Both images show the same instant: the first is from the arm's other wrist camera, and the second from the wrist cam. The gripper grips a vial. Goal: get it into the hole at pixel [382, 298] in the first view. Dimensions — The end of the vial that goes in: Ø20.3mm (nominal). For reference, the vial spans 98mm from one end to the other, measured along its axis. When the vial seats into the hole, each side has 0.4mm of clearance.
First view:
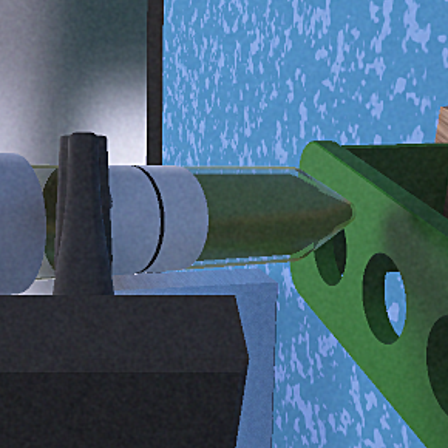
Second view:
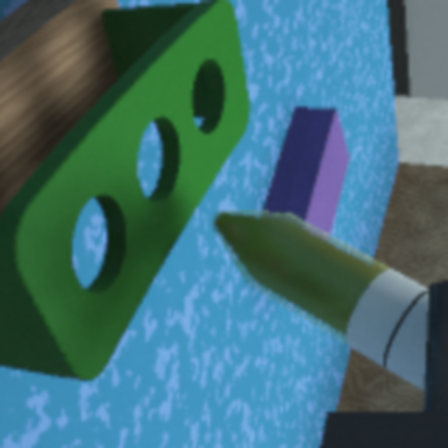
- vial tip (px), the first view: (347, 212)
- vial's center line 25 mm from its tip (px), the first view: (264, 214)
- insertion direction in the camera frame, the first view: [0.99, -0.04, 0.13]
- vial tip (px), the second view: (217, 219)
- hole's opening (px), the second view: (160, 159)
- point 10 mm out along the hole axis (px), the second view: (196, 161)
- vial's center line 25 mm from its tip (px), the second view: (292, 262)
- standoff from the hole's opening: 9.8 mm
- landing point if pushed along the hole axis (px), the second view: (184, 216)
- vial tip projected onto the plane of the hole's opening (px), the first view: (388, 210)
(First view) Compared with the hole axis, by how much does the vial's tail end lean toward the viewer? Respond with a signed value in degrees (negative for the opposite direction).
+24
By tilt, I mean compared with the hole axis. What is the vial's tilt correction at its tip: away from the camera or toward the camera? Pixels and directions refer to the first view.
The tip needs 24° toward the camera.
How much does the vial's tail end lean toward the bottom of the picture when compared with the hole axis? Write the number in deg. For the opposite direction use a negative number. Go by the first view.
+1
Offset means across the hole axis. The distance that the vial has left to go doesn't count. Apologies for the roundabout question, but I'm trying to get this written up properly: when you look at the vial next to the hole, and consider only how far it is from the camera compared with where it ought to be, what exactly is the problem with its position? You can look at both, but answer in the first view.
It's too close to the camera
